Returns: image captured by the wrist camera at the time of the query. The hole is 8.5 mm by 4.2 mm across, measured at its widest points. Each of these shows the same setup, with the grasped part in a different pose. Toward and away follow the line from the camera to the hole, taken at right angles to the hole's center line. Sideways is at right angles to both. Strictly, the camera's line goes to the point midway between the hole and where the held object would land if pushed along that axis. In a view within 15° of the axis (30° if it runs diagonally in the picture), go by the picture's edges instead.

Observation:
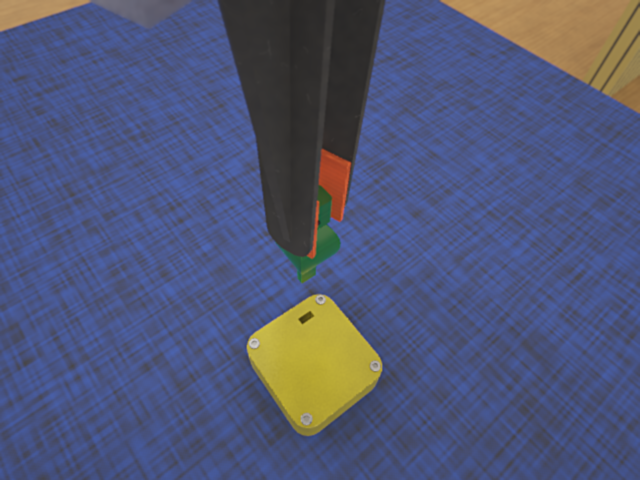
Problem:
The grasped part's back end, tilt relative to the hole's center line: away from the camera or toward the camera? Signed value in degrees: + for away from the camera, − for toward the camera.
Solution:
0
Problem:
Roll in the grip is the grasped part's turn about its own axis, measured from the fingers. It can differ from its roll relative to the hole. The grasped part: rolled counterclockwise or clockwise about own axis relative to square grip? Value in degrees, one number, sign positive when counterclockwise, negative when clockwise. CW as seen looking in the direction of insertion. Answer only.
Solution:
-21

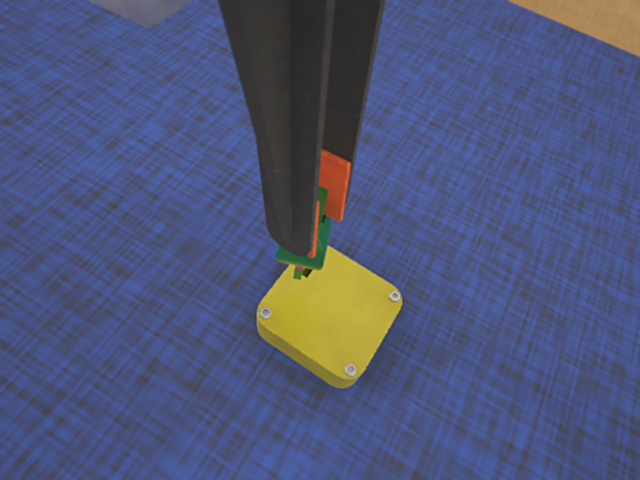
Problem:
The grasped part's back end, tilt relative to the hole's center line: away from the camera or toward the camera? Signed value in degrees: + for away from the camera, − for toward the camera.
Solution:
+1
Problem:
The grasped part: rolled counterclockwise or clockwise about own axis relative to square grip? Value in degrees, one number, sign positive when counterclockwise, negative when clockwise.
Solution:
+22

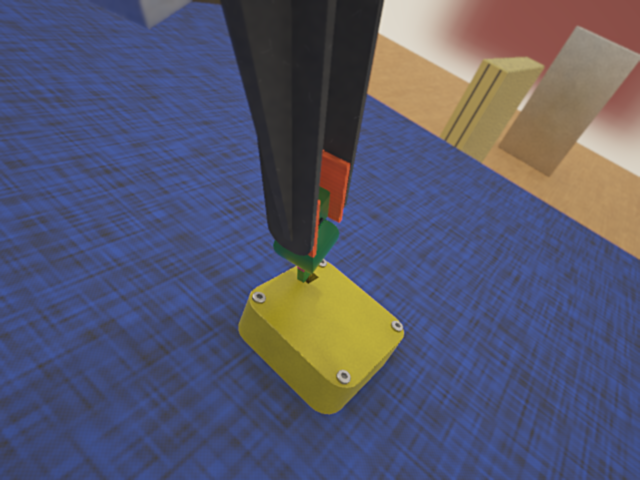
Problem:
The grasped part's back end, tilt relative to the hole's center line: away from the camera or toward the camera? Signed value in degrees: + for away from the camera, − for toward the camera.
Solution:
-24
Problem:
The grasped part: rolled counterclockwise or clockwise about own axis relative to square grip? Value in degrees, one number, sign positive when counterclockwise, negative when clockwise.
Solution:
0

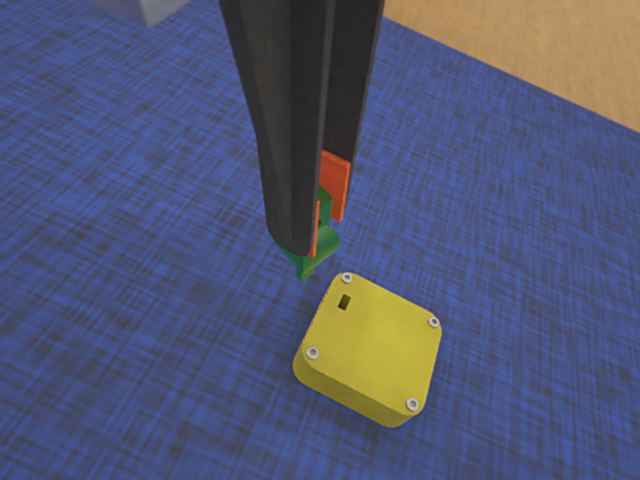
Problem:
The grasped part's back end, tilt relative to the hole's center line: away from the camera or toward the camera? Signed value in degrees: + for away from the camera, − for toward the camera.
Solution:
-9
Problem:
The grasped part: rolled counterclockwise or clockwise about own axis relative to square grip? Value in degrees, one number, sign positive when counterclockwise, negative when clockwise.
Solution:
-16

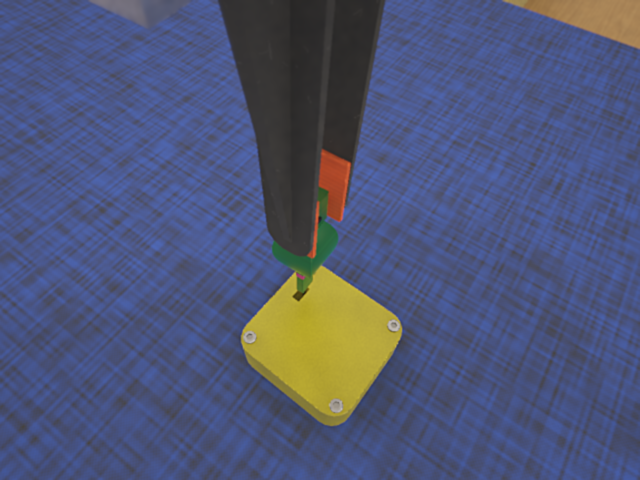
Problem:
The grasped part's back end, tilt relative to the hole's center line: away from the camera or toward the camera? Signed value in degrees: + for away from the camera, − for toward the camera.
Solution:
+6
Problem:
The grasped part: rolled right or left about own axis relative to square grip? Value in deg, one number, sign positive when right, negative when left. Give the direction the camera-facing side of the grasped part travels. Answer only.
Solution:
-1

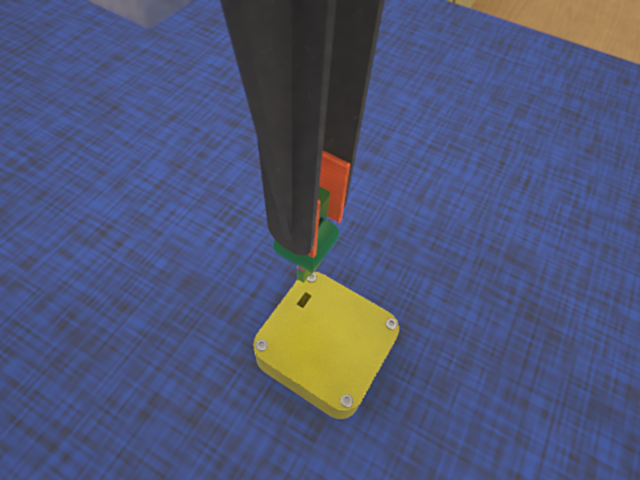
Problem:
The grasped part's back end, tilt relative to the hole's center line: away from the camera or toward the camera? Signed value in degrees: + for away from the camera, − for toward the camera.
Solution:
0
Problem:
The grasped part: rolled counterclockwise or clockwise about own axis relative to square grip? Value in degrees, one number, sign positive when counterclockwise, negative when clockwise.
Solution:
0

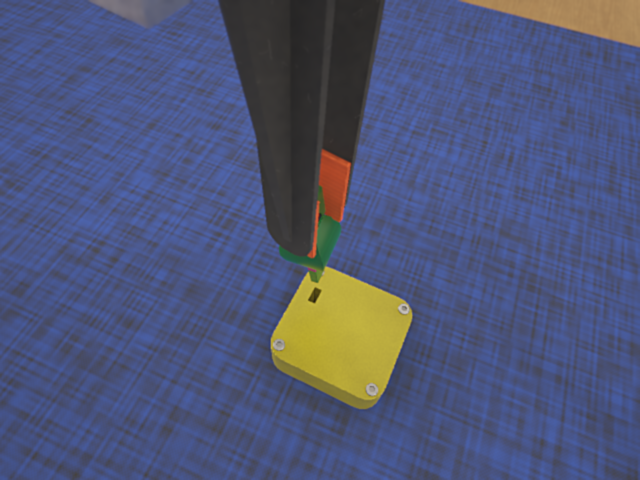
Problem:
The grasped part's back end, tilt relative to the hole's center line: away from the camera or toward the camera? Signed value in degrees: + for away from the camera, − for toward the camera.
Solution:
0
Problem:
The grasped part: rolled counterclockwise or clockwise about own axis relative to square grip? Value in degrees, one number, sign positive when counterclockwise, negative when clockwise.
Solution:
+10

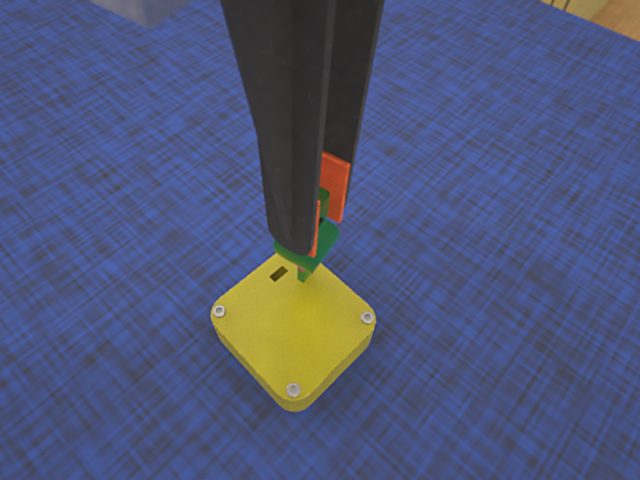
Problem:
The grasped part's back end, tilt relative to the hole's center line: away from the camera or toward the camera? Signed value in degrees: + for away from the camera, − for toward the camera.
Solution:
-1
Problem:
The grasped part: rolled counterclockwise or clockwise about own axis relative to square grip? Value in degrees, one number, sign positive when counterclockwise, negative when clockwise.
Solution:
0
